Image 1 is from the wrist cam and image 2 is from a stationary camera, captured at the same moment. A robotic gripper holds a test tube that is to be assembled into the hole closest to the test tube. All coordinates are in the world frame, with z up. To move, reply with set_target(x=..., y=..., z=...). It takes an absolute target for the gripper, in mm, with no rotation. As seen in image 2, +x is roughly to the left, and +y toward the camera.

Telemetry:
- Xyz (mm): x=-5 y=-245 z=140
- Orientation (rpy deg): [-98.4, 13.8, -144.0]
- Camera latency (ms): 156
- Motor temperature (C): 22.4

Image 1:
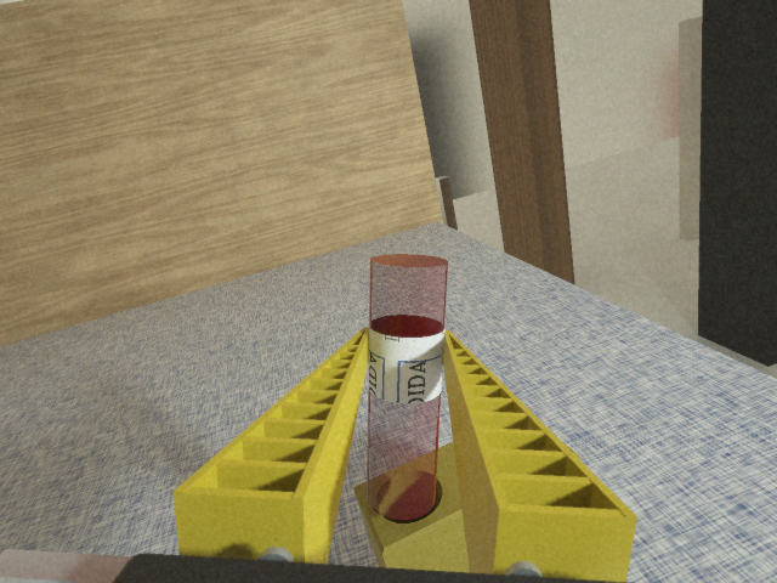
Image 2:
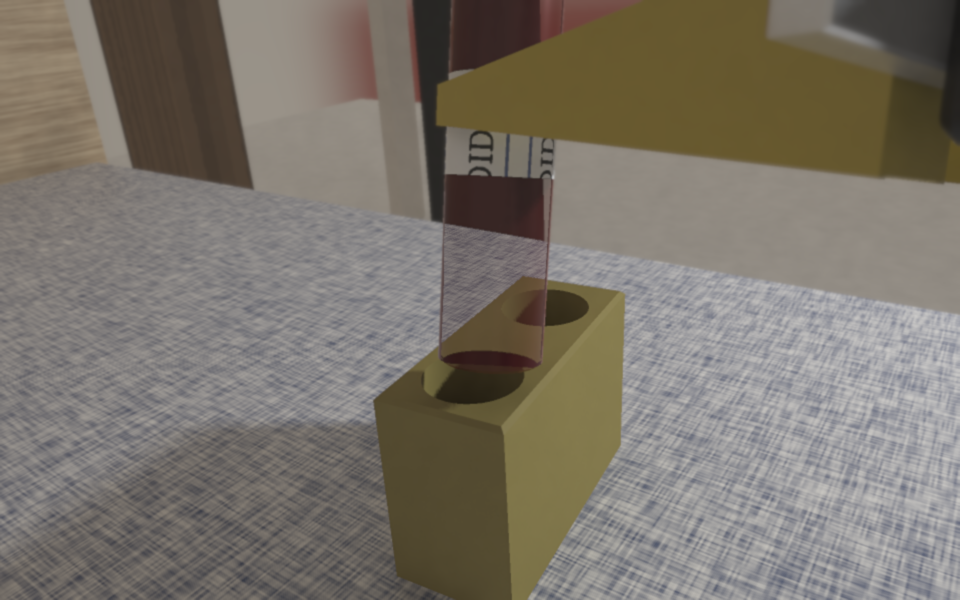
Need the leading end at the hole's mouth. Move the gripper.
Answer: set_target(x=0, y=-254, z=130)
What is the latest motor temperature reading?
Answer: 22.4 C
